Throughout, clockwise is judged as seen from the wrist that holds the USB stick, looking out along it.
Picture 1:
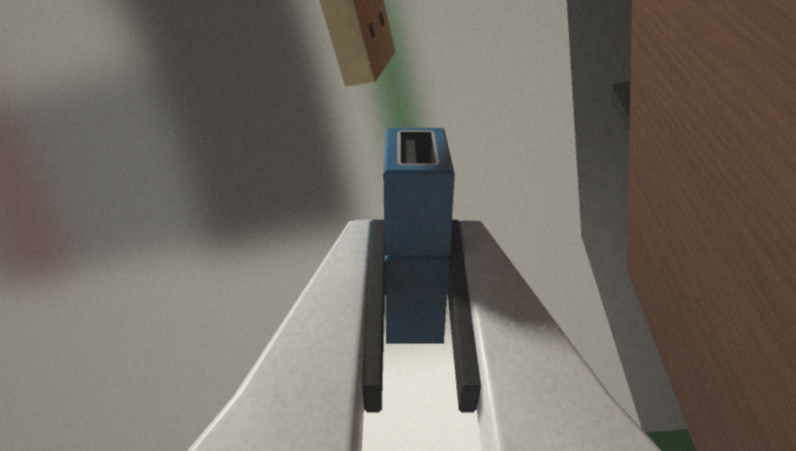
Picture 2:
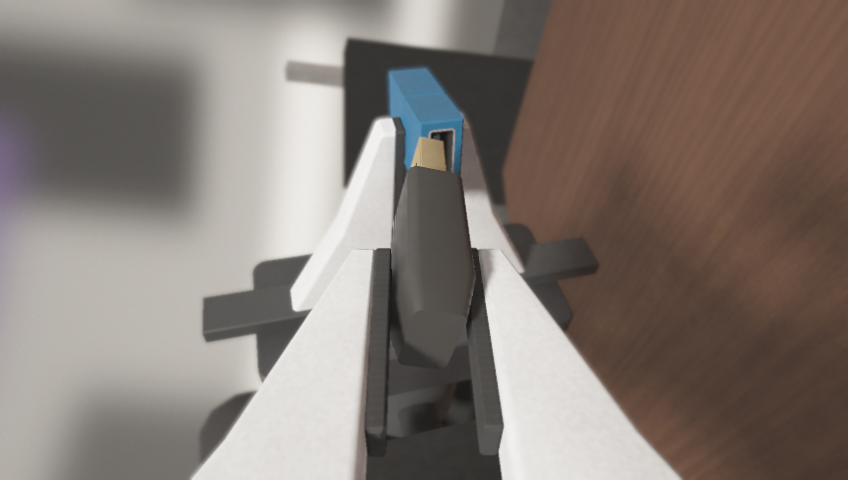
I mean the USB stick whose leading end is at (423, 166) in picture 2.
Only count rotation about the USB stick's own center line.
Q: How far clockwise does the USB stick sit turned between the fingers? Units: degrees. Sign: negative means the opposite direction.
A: 13
